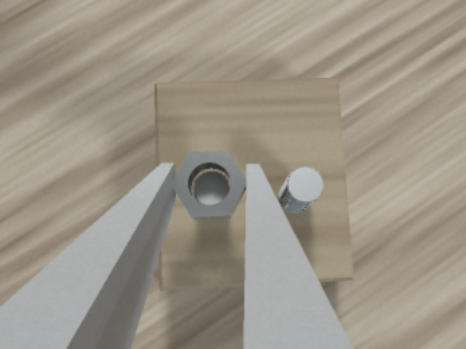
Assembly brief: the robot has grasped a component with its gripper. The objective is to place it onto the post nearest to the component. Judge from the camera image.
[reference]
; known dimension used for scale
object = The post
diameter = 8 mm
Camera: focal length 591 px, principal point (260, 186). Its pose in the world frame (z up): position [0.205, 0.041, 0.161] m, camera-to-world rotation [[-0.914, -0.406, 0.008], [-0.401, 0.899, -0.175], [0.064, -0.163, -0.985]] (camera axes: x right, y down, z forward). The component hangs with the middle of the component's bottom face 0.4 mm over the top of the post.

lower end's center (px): (211, 188)
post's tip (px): (211, 188)
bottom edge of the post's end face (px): (211, 206)
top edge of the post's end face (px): (212, 170)
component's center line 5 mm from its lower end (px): (210, 184)
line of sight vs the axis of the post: 9.2 degrees
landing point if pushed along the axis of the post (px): (211, 188)
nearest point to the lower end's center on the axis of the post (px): (211, 188)
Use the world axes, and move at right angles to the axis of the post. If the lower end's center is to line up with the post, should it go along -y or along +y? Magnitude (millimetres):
0 mm
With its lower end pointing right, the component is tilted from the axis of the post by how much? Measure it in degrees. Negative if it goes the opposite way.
2.3
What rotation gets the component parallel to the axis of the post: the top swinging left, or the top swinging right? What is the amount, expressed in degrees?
right, 2.3 degrees
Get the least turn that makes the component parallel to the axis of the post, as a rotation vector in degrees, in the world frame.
[2, -2, 0]
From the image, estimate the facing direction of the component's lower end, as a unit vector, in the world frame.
[-0.03, -0.03, -1.00]
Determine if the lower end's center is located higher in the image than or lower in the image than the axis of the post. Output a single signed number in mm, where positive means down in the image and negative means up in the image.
0
